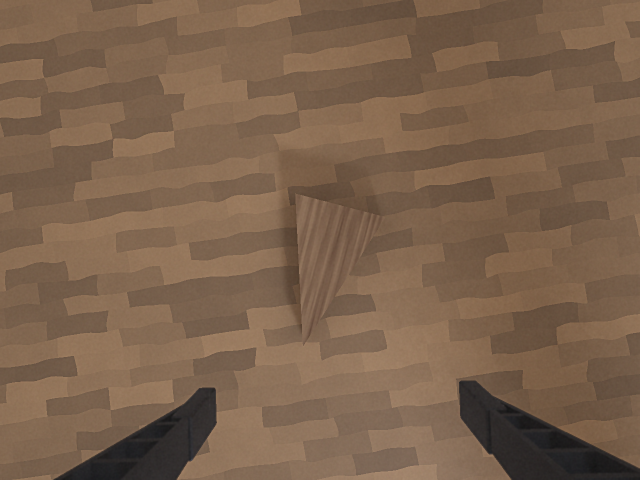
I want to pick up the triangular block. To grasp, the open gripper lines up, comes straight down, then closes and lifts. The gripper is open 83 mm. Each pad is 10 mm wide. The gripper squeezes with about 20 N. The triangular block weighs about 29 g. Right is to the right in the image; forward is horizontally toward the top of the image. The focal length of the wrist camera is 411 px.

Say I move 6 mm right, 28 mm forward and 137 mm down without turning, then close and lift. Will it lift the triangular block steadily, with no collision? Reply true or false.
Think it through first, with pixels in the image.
Open fingertips: [282, 288] and [404, 284]
Their height above the table: 5 mm
Way in: clear.
The fingers overlap it by 12 mm from their tips.
Width at the pads: 27 mm
Once gripped, the pads press on it about 20° from head-on.
Weight: about 29 g
Center of mass: [327, 252], 24 mm horizontally from the middle of where it's gripped
The pads can hold that.
Answer: true

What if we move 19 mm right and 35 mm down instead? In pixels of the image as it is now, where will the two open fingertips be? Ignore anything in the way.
[282, 375] and [477, 369]

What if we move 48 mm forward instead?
[217, 265] and [457, 257]

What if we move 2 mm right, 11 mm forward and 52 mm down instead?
[250, 341] and [427, 335]

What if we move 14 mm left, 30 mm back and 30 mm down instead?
[202, 451] and [402, 446]
